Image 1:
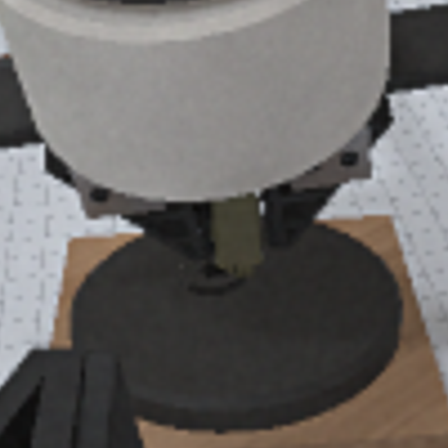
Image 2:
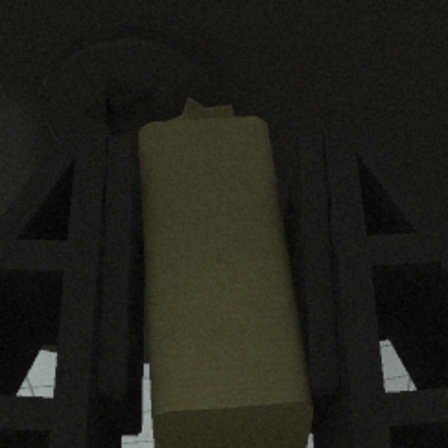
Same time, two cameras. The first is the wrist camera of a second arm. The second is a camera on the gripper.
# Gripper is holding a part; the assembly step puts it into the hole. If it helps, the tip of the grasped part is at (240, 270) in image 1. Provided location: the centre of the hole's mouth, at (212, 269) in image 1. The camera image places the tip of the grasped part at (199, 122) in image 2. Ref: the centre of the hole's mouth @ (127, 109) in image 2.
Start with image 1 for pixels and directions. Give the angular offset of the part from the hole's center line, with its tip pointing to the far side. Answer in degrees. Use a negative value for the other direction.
3
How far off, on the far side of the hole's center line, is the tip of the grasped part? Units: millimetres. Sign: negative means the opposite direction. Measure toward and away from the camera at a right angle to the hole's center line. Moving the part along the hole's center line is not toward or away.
-1.9
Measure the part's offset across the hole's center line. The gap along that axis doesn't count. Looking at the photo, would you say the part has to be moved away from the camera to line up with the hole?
Yes
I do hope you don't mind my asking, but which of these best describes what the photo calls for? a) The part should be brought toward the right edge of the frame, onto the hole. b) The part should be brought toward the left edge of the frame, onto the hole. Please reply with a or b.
b
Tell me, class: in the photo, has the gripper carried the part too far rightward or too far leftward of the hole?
It has carried it too far rightward.
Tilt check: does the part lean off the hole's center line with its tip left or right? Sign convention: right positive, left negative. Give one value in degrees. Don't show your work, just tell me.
1
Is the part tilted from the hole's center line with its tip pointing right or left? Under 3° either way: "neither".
neither
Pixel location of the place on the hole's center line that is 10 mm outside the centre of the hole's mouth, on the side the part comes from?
(210, 234)
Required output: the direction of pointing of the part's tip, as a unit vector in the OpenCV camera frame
[0.06, 0.87, 0.49]
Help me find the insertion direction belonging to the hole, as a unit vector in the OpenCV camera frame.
[0.05, 0.89, 0.45]
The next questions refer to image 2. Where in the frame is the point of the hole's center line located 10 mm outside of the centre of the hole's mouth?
(129, 184)
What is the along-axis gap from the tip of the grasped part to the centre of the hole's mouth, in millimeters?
0.3
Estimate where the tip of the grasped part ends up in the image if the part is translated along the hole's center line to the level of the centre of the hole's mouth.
(199, 120)
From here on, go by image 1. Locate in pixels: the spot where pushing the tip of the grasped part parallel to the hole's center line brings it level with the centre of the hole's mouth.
(240, 271)
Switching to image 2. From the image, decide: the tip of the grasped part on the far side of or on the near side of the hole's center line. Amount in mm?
2.0 mm to the far side
